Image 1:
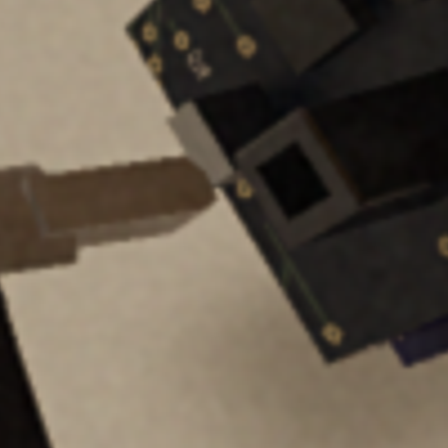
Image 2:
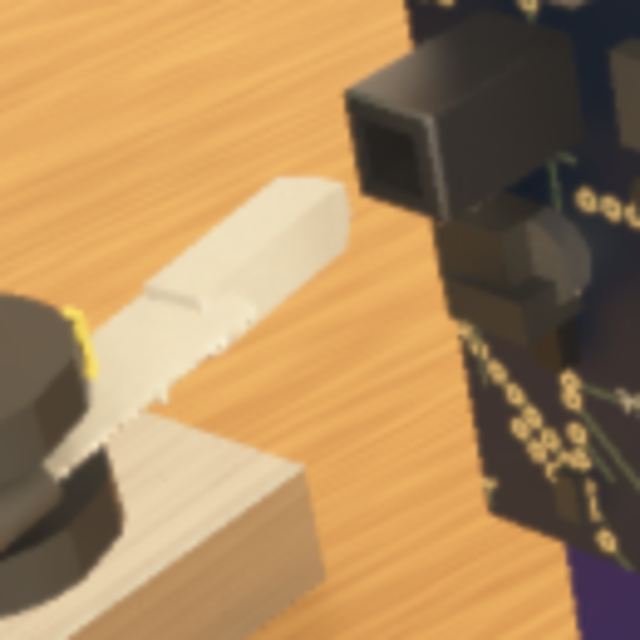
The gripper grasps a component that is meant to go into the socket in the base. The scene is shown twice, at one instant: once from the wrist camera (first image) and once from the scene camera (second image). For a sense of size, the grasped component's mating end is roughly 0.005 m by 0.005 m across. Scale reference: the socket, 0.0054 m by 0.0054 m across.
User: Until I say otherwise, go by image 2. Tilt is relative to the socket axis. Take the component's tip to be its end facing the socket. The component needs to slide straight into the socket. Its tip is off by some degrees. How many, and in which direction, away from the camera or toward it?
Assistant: 3 degrees, away from the camera.

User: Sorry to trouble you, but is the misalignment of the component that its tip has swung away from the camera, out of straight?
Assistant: Yes
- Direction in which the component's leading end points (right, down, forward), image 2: [0.49, -0.52, 0.70]
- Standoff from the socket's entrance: 8 mm

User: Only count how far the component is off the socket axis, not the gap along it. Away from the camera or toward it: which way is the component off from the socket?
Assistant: toward

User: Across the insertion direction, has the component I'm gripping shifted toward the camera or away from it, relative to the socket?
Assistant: It has shifted toward the camera.
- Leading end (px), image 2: (333, 195)
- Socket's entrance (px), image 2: (392, 158)
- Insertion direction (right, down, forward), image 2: [0.58, -0.44, 0.68]
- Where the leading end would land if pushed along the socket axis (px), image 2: (406, 152)
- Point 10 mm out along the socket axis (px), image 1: (194, 210)
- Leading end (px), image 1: (201, 191)
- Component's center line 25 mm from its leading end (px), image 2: (107, 379)

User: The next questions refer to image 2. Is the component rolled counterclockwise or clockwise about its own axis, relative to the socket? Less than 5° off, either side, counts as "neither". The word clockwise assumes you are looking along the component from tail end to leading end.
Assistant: neither
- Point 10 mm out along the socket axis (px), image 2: (296, 216)
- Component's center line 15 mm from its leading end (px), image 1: (47, 213)
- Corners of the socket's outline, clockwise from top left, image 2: (361, 118), (413, 135), (423, 199), (372, 181)
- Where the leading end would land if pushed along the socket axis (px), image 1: (274, 170)

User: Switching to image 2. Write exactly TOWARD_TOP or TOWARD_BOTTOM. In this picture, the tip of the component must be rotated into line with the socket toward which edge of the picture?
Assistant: TOWARD_BOTTOM

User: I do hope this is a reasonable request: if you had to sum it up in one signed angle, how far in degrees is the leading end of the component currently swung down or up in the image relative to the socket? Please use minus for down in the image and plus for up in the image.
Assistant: +7°
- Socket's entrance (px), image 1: (292, 181)
